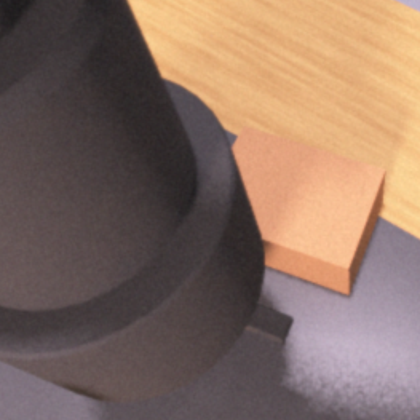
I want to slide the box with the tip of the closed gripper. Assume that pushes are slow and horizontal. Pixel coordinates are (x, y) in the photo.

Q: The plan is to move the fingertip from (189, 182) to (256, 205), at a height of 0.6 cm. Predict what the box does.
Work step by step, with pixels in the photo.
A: In the photo, it goes mostly right.
The center of mass is at (295, 208). Projected to the push's height, it's at (297, 219).
The push's line passes through the center of mass.
Pushing right, through the center of mass, slides it with almost no turn.
Answer: It slides along with almost no turn.
